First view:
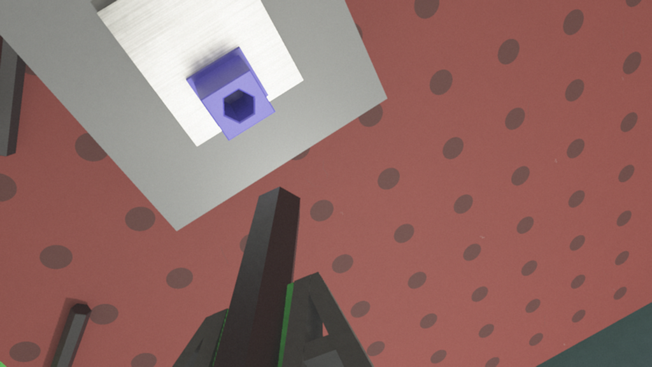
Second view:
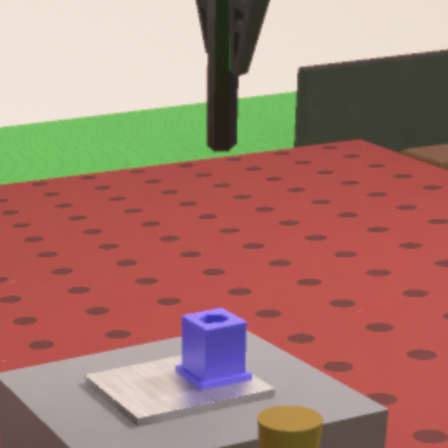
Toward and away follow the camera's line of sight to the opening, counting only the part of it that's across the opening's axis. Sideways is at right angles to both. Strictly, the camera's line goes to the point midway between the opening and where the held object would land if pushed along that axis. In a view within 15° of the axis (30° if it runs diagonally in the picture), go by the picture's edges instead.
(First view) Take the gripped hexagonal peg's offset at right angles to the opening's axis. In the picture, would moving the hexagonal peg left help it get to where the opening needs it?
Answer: No

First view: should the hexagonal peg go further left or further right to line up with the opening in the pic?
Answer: further right

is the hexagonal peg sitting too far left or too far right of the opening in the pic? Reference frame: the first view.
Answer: too far left

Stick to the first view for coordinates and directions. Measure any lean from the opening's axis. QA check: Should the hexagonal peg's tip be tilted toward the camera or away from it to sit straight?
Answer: The tip should be tilted 9° toward the camera.

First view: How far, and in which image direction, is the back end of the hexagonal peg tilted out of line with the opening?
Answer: 18° to the left

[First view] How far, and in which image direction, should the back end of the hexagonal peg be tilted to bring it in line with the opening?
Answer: 18° to the right
